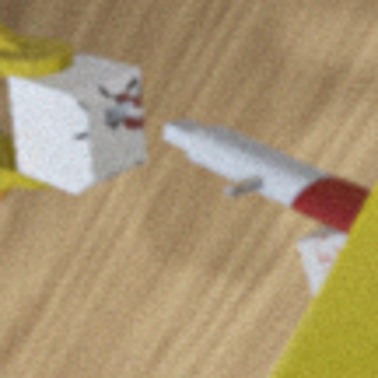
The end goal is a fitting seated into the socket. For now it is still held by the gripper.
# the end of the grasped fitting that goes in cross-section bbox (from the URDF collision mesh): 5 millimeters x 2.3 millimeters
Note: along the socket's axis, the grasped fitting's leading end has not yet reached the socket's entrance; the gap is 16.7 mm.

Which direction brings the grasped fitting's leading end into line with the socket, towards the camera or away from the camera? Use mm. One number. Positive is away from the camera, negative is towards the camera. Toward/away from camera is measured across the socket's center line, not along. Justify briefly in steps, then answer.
Tip at (176, 128), socket at (117, 113)
Gap along the axis ≈ 16.7 mm
Pushed straight in, it lands at (96, 104)
Its miss has a component of 23.3 px towards the camera
Scale that way ≈ 4.66 px/mm
Offset = 23.3 / 4.66 = 5.0 mm
=> 5.0
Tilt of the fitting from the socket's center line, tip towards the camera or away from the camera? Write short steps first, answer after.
If it were straight, the fitting would be seen about 49° from end-on
It's seen about 52° from end-on
Its rear end leans 52 - 49 = 3° away from the camera, so its tip points towards the camera
=> Towards
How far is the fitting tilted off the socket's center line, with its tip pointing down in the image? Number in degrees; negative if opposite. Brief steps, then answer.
Tip at (176, 128)
30 mm back along its center line: (349, 207)
If it were straight, that would be at (352, 177)
The difference has a component of 30.2 px down in the image
At about 7.96 px/mm, that's 30.2 / 7.96 = 3.8 mm
Its rear end leans asin(3.8 / 30) = 7° that way, so its tip points up in the image
=> -7
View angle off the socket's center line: 45°
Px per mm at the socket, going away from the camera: 4.6
